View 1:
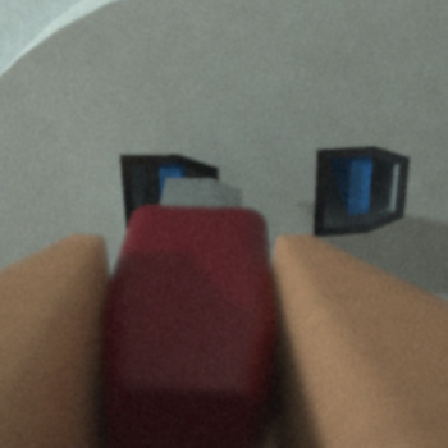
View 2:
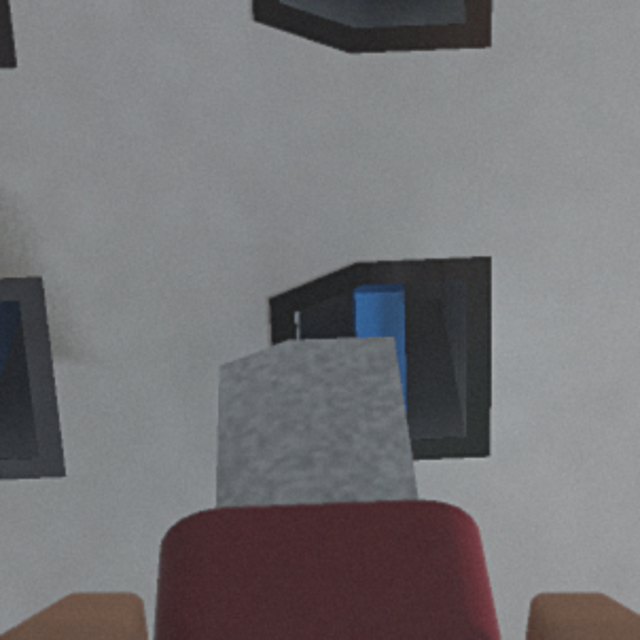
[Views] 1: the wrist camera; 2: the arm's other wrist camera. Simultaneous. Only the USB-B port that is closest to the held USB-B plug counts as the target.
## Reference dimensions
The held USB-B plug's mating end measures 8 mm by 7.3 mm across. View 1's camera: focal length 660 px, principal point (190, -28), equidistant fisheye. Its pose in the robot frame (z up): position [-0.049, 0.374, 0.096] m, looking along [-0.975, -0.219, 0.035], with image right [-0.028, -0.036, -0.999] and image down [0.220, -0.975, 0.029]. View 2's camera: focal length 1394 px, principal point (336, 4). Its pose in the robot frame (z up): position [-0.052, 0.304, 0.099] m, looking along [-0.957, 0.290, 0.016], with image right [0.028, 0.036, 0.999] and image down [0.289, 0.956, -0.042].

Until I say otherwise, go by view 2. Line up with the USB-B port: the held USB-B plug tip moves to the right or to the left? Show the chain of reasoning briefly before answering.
Leading end at (306, 411), USB-B port at (382, 364)
Gap along the axis ≈ 3.2 mm
Pushed straight in, it lands at (305, 368)
Its miss has a component of 76.6 px to the left
Scale that way ≈ 22.15 px/mm
Offset = 76.6 / 22.15 = 3.5 mm
=> Right

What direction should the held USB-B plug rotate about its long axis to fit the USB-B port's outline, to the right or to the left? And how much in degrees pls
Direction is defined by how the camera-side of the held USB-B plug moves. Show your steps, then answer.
Across its leading end, its midline runs from (221, 414) to (391, 408)
Matched to the USB-B port, that would run from (221, 417) to (391, 406)
So it's rolled about 2° to the right
=> 2 degrees left

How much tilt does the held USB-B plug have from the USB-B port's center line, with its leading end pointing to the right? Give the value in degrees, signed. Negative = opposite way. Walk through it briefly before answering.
Leading end at (306, 411)
10 mm back along its center line: (317, 597)
If it were straight, that would be at (308, 579)
The difference has a component of 7.2 px to the right
At about 27.55 px/mm, that's 7.2 / 27.55 = 0.3 mm
Its rear end leans asin(0.3 / 10) = 2° that way, so its leading end points to the left
=> -2

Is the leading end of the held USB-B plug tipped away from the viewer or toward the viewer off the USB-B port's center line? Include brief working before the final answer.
If it were straight, the held USB-B plug would be seen about 36° from end-on
It's seen about 41° from end-on
Its rear end leans 41 - 36 = 5° away from the viewer, so its leading end points toward the viewer
=> Toward
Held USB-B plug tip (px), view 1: (204, 214)
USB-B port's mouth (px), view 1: (170, 199)
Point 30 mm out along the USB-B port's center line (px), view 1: (144, 420)
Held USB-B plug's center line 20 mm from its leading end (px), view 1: (192, 334)
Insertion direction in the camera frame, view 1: [0.03, -0.18, 0.98]
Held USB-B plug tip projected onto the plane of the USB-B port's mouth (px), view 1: (204, 198)
